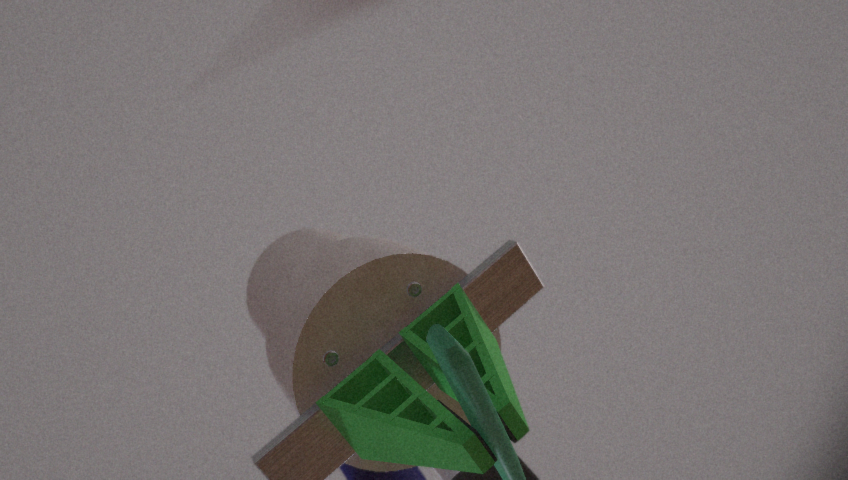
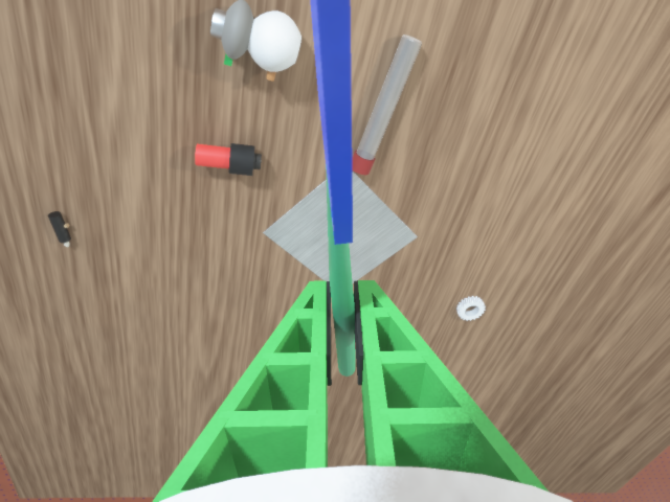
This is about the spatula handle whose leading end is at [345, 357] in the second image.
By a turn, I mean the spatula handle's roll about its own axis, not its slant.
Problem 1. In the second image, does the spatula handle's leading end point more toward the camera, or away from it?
away
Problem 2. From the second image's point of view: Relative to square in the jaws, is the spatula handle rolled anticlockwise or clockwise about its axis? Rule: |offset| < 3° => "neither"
anticlockwise
